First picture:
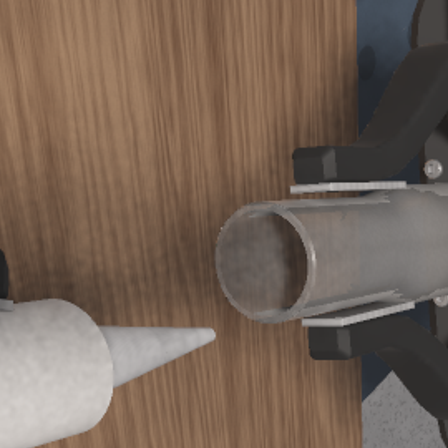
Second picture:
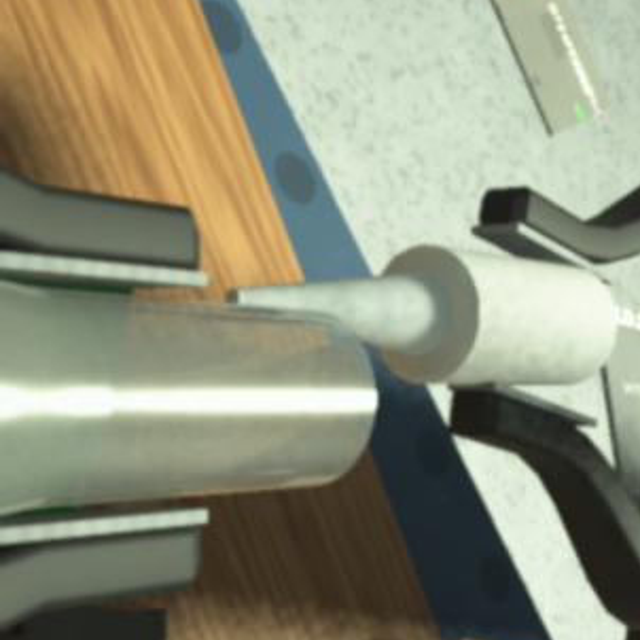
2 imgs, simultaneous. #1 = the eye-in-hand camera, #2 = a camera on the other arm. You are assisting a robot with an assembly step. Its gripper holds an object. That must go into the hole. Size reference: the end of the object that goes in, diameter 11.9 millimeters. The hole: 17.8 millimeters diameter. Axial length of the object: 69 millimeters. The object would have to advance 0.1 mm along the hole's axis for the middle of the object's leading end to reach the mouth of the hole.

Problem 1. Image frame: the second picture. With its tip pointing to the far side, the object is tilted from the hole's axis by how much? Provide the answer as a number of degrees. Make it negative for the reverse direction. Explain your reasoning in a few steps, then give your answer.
Tip at x=232, y=297
50 mm back along its center line: x=495, y=320
If it were straight, that would be at x=495, y=320
The difference has a component of 0.0 px to the near side
At about 5.28 px/mm, that's 0.0 / 5.28 = 0.0 mm
Its rear end leans asin(0.0 / 50) = 0° that way
Answer: 0
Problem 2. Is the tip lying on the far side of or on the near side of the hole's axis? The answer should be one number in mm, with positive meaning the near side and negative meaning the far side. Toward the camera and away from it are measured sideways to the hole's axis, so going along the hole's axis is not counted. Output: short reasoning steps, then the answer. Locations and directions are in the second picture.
The second picture: tip at x=232, y=297, hole at x=309, y=397
The first picture: tip at x=209, y=334, hole at x=262, y=263
Let g be the gap along the axis, d the offset away from the second picture's camera, and s the offset downward in the second picture
s ≈ -11.3 mm
In the second picture it looks -8.7 mm out along the axis: 0.71 g - 0.71 d - 0.03 s = -8.7
In the first picture it looks 10.8 mm out along the axis: 0.59 g + 0.81 d - 0.02 s = 10.8
Solving: g = 0.2 mm, d = 12.9 mm
Answer: -12.9
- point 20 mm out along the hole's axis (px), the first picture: x=183, y=273
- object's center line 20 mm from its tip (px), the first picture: x=127, y=352
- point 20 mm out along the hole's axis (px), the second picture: x=426, y=397
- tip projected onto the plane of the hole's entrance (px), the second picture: x=231, y=297
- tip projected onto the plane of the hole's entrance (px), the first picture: x=210, y=334
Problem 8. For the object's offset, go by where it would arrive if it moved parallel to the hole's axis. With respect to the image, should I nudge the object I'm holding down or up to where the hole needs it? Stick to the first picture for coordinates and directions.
up
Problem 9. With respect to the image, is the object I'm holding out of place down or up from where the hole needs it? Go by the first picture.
down
